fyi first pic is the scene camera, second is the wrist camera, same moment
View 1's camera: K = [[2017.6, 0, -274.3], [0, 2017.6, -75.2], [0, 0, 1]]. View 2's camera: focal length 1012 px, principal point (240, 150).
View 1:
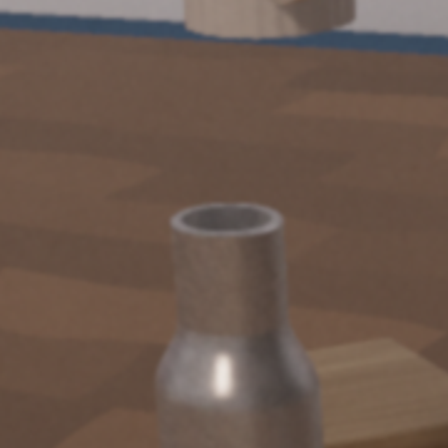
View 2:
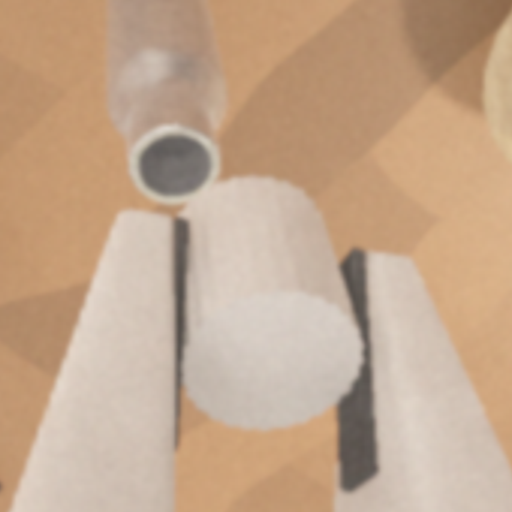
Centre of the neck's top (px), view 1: (226, 218)
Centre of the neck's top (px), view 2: (175, 166)
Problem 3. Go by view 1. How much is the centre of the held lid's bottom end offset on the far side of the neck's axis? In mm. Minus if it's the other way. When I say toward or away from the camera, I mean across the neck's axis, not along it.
-5.4
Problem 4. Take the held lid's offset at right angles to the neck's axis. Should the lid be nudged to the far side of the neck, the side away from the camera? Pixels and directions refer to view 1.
Yes
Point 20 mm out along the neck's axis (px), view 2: (184, 253)
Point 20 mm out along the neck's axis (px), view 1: (215, 47)
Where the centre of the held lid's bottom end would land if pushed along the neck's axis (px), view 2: (226, 138)
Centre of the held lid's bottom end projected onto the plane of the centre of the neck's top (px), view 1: (282, 231)
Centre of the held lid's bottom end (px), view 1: (269, 20)
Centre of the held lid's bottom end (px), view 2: (247, 242)
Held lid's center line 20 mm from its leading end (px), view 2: (272, 361)
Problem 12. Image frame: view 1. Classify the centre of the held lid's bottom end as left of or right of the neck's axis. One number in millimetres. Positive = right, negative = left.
6.0
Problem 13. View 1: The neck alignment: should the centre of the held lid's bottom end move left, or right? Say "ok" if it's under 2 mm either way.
Left
